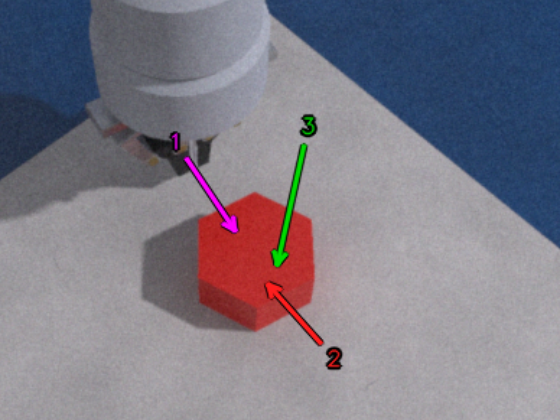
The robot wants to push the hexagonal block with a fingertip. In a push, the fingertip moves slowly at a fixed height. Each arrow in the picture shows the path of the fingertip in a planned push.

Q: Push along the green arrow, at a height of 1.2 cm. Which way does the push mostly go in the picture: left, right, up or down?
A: down

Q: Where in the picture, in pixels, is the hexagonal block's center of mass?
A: (255, 261)

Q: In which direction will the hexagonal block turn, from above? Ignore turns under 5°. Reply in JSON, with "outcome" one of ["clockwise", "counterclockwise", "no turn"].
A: {"outcome": "clockwise"}
